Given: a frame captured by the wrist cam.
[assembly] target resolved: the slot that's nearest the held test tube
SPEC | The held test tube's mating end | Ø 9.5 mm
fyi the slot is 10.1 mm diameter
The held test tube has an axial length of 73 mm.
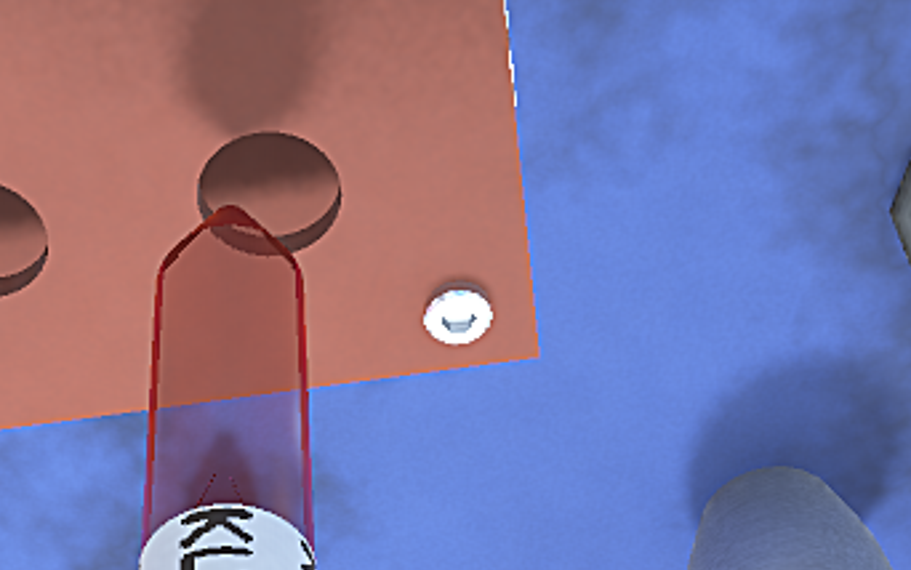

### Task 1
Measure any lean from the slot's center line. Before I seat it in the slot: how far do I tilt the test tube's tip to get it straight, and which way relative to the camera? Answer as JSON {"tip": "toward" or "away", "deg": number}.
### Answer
{"tip": "toward", "deg": 4}
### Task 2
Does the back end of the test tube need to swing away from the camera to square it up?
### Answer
Yes
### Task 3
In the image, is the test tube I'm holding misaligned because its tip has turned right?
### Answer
No
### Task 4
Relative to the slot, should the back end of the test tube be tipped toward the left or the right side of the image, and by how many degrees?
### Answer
Toward the left side, 2 degrees
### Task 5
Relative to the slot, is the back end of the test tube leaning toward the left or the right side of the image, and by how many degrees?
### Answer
Toward the right side, 2 degrees
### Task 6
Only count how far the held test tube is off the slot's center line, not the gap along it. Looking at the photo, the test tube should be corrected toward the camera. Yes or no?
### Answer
No
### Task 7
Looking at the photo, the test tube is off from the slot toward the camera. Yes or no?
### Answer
Yes
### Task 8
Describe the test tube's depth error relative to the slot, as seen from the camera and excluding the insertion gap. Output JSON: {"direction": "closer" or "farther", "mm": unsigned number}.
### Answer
{"direction": "closer", "mm": 2.5}
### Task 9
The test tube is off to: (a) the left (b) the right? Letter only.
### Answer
a
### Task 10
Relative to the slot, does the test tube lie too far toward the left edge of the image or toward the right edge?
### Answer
It lies too far toward the left edge.
